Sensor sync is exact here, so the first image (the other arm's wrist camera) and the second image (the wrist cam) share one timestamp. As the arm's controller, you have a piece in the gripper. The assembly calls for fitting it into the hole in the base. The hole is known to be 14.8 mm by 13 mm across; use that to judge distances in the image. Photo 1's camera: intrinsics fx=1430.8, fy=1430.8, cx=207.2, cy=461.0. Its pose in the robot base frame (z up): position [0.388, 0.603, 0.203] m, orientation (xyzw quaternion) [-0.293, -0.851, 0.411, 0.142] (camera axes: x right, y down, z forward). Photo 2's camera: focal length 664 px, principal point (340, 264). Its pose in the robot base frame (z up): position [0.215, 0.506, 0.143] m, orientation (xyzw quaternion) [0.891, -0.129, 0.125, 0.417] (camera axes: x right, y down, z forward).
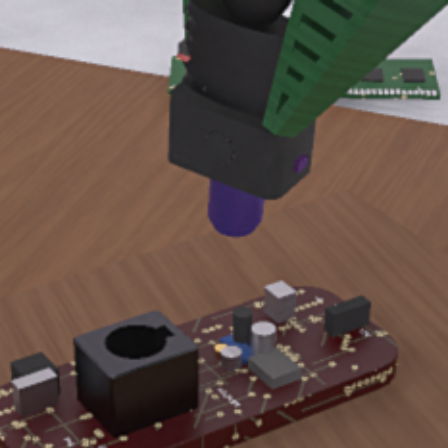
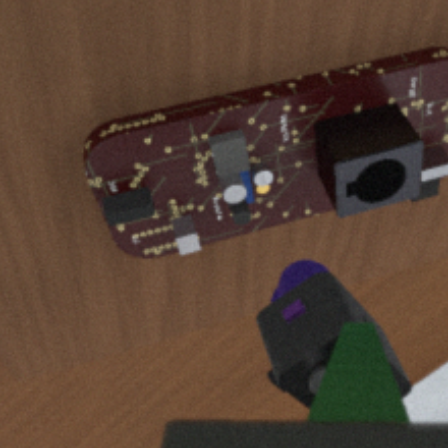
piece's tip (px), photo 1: (234, 224)
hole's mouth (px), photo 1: (135, 341)
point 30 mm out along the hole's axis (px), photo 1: (130, 212)
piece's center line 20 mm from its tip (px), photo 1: (240, 139)
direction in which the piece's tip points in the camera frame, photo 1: [-0.05, 0.73, 0.69]
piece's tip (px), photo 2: (301, 276)
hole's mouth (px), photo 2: (380, 181)
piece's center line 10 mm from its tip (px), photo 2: (315, 310)
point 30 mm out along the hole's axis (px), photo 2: (435, 276)
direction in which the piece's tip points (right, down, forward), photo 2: [-0.33, -0.64, 0.69]
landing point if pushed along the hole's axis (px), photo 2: (275, 213)
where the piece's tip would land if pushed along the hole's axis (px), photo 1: (233, 304)
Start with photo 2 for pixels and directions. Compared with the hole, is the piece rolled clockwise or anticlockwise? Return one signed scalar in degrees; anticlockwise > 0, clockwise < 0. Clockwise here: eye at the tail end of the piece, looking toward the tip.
+26
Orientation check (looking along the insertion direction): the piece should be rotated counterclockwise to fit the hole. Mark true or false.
False
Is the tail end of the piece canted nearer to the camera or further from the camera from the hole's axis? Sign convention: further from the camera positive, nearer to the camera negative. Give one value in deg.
-5
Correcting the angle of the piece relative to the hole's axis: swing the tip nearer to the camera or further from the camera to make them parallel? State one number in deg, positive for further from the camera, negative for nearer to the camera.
-5
